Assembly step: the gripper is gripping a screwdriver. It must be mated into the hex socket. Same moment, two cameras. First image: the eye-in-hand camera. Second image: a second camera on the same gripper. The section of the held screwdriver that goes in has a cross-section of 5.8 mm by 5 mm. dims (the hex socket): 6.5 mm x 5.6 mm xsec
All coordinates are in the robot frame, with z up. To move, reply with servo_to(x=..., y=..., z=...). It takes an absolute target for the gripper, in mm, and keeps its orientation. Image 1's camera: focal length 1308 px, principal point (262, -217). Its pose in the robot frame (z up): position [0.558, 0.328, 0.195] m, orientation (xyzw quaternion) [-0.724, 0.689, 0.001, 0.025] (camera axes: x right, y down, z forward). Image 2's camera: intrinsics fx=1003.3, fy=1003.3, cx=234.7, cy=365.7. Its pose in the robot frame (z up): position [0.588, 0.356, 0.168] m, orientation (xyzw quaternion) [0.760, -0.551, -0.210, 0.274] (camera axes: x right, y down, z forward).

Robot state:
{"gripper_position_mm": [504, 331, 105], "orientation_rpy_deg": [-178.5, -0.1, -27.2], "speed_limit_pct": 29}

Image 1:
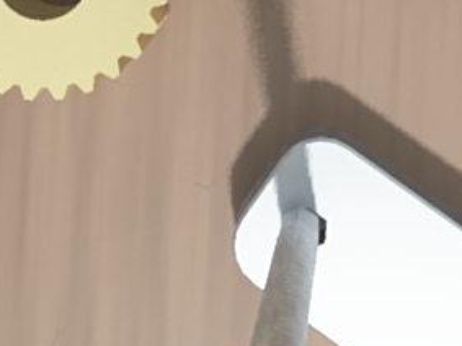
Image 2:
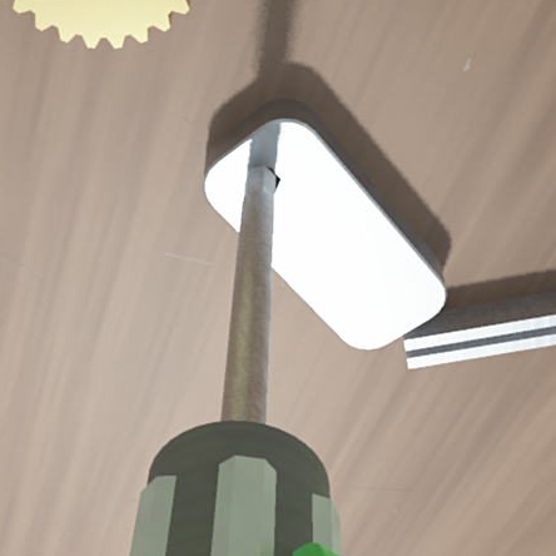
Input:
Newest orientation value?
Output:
[-178.5, -0.1, -27.2]
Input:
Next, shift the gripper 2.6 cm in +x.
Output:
servo_to(x=530, y=331, z=105)
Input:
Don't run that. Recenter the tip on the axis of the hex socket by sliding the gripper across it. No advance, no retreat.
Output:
servo_to(x=503, y=330, z=105)
